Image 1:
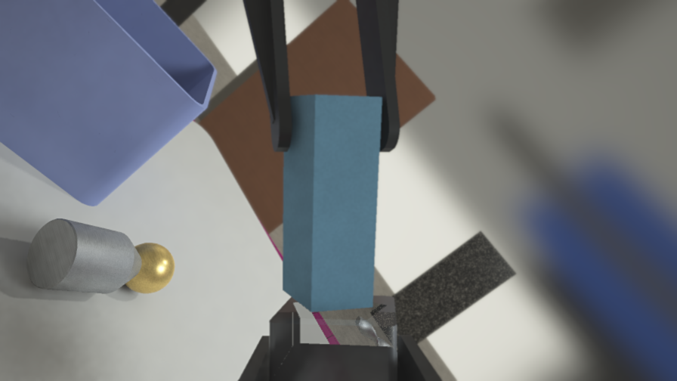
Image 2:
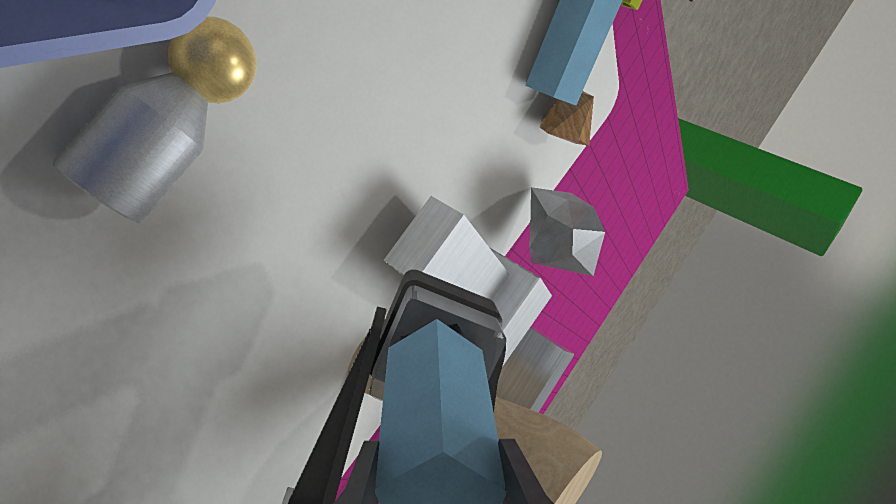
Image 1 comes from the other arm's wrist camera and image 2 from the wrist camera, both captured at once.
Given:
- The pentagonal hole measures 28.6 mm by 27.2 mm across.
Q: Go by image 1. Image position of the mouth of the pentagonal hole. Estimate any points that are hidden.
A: (337, 307)
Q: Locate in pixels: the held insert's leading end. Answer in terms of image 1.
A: (331, 292)
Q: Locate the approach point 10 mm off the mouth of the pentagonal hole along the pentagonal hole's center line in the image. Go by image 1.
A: (337, 273)
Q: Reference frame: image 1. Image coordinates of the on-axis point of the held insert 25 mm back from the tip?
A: (333, 210)
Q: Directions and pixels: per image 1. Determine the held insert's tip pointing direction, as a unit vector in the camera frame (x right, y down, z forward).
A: [-0.02, 0.98, 0.17]
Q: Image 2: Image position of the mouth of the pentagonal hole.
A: (437, 366)
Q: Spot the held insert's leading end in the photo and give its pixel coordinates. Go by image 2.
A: (434, 362)
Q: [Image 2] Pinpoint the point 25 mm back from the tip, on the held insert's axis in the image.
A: (436, 413)
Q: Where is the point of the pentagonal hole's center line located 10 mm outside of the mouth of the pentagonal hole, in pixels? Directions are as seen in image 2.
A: (439, 379)
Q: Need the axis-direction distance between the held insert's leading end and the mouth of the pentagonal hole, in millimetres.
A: 4
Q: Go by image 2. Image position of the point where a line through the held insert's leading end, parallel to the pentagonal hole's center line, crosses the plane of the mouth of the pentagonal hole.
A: (434, 357)
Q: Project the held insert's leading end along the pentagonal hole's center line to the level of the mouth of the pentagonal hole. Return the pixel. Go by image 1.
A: (331, 305)
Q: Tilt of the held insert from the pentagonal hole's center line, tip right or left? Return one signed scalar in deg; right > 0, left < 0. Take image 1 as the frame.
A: -2
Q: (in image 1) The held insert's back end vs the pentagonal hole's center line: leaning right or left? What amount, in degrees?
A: 2° right
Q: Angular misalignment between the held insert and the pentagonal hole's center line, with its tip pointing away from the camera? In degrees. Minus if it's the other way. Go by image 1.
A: 10
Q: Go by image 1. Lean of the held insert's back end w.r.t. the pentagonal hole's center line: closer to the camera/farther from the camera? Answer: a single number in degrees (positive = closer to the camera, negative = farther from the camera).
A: 10
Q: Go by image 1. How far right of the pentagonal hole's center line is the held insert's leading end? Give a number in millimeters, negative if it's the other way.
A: -2
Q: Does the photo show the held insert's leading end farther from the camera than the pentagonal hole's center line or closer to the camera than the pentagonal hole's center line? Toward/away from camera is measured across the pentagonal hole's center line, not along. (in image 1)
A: Farther
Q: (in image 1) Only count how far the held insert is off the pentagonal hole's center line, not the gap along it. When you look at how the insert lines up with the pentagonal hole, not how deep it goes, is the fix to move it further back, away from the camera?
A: No
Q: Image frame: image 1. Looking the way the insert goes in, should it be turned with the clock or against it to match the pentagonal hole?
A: With it
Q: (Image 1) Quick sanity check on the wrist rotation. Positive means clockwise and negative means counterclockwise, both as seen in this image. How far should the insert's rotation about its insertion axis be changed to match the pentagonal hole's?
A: 21°
